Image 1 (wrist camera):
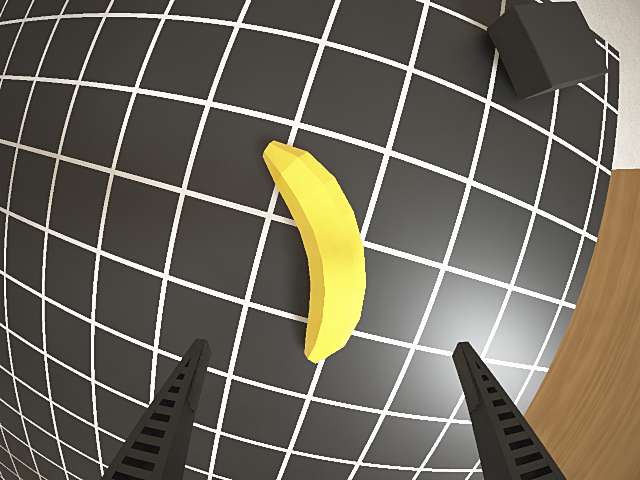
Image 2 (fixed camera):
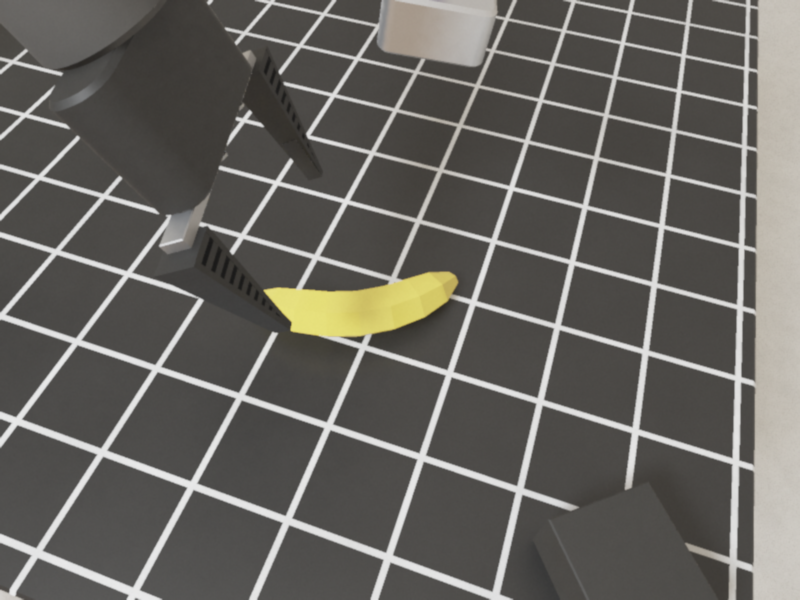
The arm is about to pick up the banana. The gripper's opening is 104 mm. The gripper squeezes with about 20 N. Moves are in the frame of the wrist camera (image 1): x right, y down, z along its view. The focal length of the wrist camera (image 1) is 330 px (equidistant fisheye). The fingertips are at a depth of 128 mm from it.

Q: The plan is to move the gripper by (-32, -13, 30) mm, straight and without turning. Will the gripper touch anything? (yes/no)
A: no

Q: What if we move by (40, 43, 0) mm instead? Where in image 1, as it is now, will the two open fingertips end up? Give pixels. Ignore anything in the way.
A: (306, 438) and (514, 418)

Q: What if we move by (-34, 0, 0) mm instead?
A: (140, 339) and (378, 354)

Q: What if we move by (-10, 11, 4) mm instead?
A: (194, 364) and (429, 369)

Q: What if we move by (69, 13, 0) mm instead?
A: (375, 378) and (566, 356)
